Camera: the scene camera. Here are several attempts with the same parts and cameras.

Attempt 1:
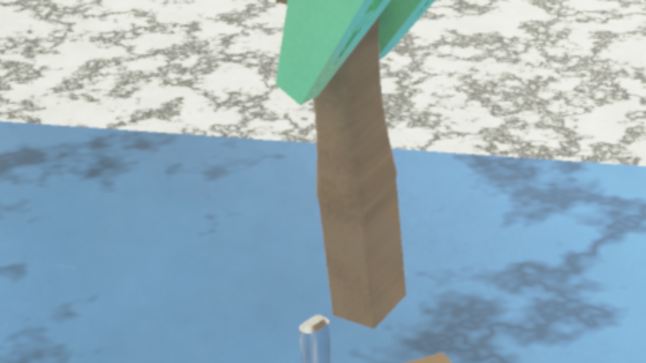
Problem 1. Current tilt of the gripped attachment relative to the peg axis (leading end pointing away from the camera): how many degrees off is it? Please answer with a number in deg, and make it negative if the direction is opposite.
7

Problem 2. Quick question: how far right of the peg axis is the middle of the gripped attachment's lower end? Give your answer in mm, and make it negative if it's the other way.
9

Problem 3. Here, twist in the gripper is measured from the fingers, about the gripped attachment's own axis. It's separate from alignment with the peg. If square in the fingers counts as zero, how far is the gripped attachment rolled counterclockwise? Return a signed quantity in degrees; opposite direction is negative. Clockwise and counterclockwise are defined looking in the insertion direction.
0
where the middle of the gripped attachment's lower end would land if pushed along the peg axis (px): (370, 313)

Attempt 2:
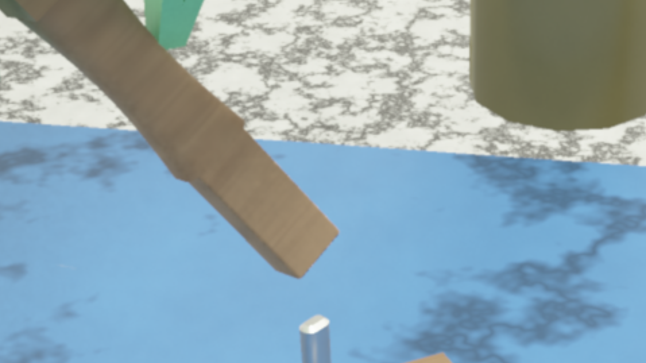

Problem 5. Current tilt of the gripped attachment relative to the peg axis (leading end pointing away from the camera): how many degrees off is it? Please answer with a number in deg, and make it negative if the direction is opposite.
5

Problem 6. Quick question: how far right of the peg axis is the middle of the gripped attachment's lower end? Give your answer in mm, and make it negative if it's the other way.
0

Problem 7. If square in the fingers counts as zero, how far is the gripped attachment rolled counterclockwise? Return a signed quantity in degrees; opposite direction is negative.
7
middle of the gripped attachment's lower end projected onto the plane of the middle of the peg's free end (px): (313, 315)

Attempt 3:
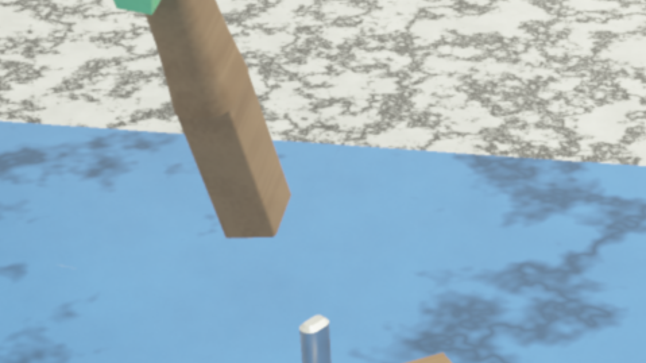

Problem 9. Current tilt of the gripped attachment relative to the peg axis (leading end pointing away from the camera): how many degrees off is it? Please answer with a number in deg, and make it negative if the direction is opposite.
11

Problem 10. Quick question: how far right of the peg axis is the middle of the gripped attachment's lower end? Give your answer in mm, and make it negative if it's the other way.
-7
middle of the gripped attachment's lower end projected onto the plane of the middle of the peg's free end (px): (269, 329)

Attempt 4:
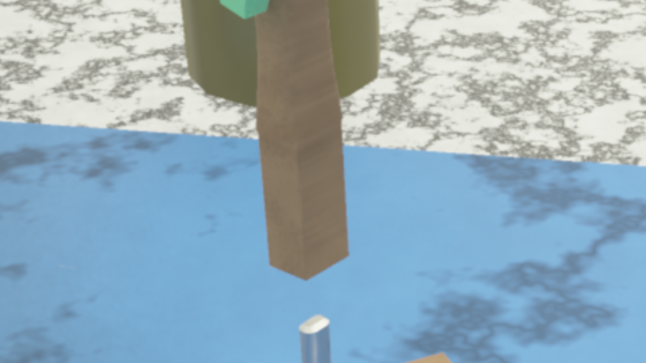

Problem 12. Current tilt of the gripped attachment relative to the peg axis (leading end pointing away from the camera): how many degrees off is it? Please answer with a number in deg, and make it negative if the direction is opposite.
0

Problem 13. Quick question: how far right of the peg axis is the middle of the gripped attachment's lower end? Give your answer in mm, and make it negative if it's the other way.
0
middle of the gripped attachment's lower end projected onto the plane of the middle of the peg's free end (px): (313, 320)

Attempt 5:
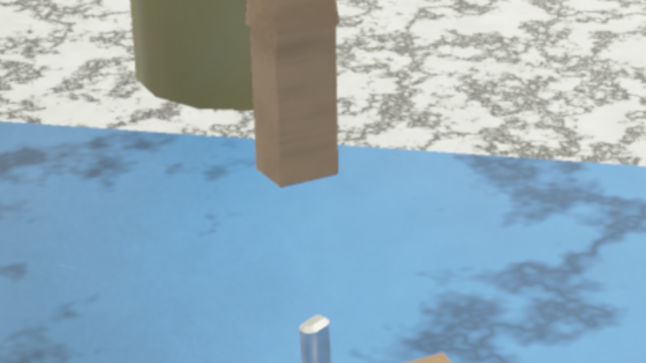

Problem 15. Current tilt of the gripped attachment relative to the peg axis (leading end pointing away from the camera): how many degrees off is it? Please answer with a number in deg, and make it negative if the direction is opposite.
-2

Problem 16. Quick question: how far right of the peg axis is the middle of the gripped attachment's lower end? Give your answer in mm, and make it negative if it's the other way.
-1
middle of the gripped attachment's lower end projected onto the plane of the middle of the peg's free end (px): (308, 317)

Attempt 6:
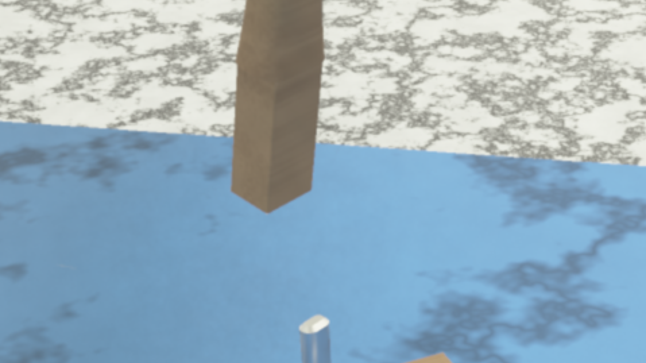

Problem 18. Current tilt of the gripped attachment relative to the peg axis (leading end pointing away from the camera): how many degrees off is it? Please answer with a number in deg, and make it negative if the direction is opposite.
9

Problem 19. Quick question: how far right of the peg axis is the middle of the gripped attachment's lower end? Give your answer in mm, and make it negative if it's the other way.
-5
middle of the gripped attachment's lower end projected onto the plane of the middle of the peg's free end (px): (281, 306)

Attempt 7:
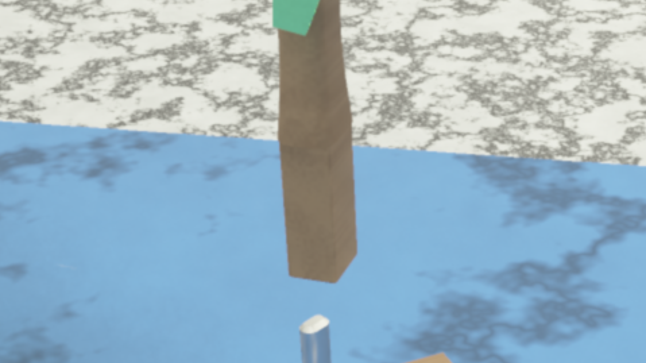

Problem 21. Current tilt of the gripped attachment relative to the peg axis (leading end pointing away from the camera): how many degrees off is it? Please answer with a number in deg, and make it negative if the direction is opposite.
1

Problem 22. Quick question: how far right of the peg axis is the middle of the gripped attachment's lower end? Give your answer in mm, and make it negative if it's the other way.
2
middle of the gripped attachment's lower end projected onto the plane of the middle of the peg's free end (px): (326, 313)
